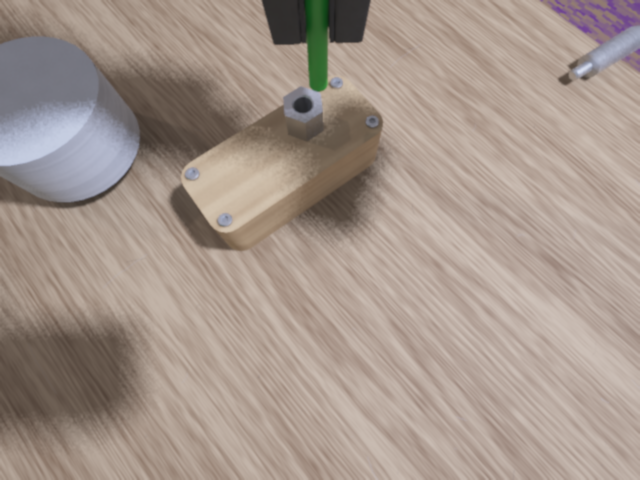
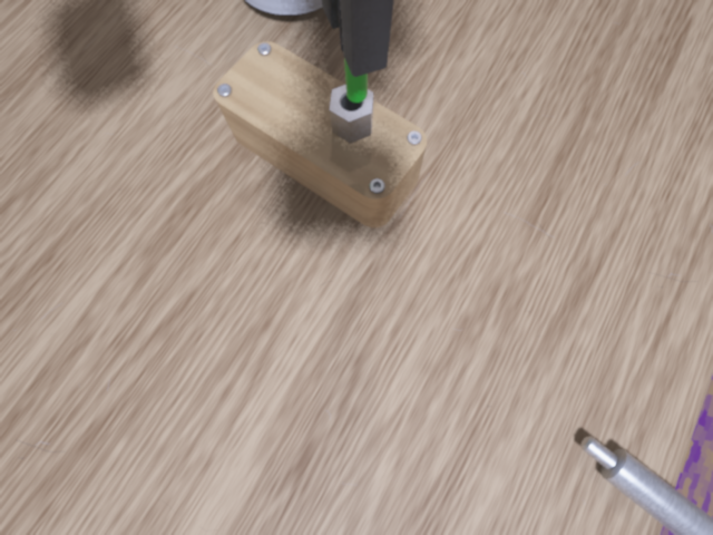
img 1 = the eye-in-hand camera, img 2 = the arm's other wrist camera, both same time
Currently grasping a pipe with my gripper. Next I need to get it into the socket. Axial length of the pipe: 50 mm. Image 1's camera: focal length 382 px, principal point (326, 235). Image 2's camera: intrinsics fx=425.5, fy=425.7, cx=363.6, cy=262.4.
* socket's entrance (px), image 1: (302, 104)
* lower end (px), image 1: (318, 84)
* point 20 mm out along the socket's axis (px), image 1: (299, 66)
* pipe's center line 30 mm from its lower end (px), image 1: (316, 11)
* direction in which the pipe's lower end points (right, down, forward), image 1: [-0.01, 0.30, 0.95]
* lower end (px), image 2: (356, 93)
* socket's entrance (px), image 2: (351, 101)
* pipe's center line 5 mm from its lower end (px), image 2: (356, 82)
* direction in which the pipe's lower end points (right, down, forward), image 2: [0.00, 0.30, 0.96]
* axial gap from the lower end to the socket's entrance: 11.0 mm
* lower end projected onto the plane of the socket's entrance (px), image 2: (357, 115)
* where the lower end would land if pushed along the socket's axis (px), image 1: (319, 103)
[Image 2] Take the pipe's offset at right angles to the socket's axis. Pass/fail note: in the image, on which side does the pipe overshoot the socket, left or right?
Right
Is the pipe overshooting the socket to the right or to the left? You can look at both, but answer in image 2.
right
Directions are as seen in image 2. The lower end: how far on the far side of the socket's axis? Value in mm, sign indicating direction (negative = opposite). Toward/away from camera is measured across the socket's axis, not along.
-5.9
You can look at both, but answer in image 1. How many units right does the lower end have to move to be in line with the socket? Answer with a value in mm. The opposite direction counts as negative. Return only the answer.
-6.2
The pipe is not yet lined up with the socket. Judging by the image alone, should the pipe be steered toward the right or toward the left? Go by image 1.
Toward the left
